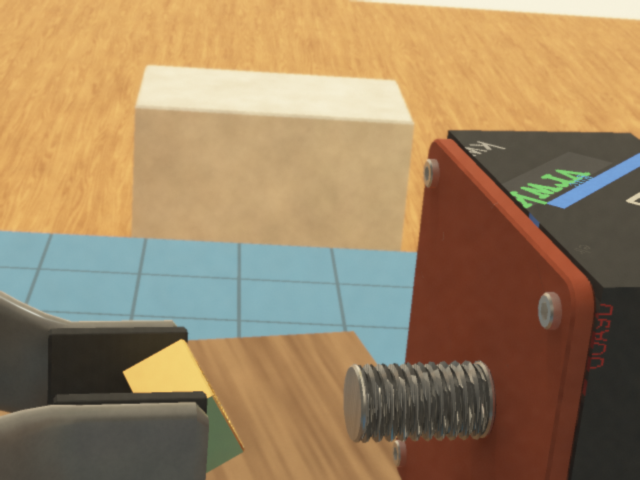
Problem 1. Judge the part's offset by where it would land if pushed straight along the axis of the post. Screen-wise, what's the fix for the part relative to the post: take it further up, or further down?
Take it further down on the screen.
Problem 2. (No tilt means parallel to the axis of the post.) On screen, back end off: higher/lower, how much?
Lower, 28°
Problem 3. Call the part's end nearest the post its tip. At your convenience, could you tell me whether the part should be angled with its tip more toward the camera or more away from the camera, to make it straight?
Away
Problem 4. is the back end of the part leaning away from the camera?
yes
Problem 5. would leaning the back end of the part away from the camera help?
no
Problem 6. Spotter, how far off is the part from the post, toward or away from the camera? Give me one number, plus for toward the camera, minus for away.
-11.6 mm
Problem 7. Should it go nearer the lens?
Yes
